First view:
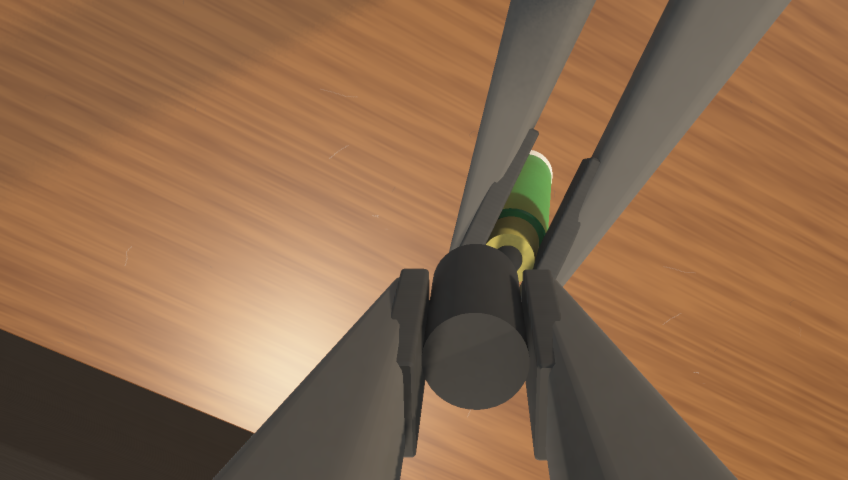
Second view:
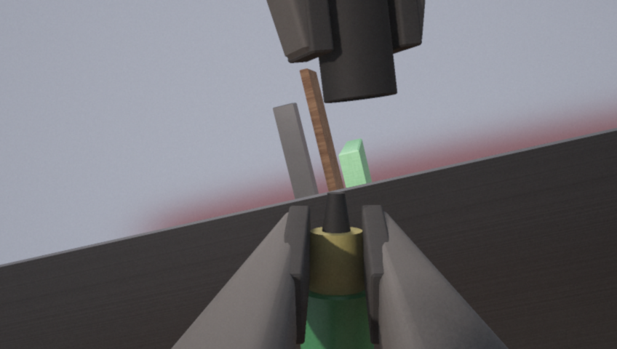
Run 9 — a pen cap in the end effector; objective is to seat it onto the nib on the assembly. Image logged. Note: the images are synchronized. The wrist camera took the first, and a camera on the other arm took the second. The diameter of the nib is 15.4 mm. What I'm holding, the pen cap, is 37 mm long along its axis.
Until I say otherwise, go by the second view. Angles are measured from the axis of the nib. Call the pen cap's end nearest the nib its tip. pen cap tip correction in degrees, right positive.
-6

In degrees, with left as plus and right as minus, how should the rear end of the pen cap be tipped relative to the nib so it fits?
-6°

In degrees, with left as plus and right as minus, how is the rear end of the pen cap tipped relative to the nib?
+6°

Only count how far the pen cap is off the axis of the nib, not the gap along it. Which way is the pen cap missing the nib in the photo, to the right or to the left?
It's missing it to the right.

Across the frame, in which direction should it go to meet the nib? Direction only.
left

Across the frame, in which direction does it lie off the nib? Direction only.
right

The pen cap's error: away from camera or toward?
Toward the camera.
